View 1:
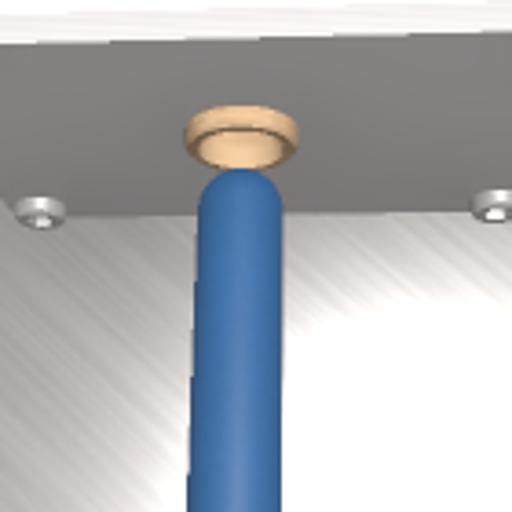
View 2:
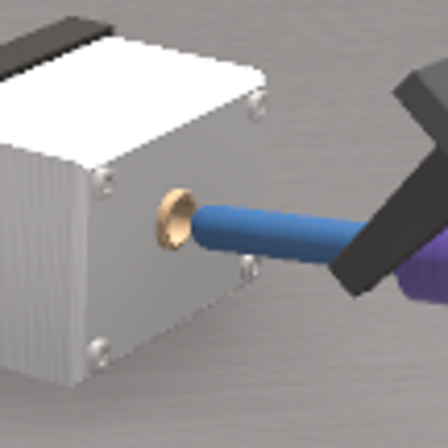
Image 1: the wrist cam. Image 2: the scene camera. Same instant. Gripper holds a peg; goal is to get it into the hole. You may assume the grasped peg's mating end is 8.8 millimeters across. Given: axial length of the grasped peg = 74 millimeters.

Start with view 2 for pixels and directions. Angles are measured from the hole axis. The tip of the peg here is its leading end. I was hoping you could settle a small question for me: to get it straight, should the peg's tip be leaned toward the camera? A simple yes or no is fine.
Yes
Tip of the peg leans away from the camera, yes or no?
Yes
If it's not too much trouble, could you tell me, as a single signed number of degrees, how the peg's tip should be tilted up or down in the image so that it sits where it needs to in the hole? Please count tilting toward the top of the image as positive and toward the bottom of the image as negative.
+6°
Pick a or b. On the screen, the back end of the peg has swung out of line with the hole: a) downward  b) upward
b
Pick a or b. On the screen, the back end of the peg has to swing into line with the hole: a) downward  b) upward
a
